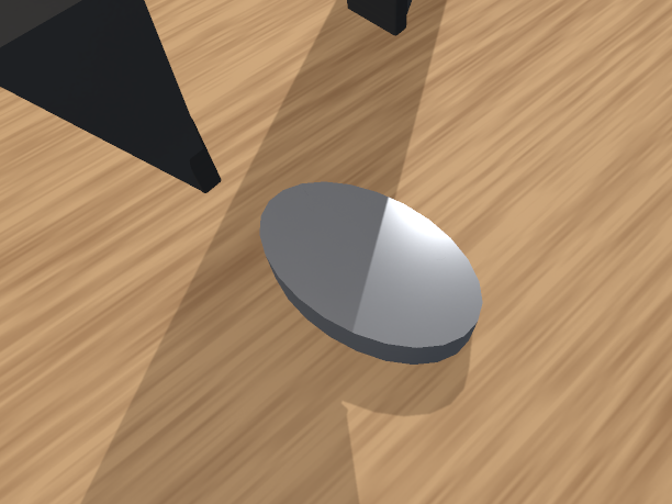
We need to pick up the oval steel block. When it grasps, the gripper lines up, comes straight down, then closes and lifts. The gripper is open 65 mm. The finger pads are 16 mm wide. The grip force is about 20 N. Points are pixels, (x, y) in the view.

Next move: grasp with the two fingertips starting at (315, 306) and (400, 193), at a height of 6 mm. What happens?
A finger hits the oval steel block on the way in.
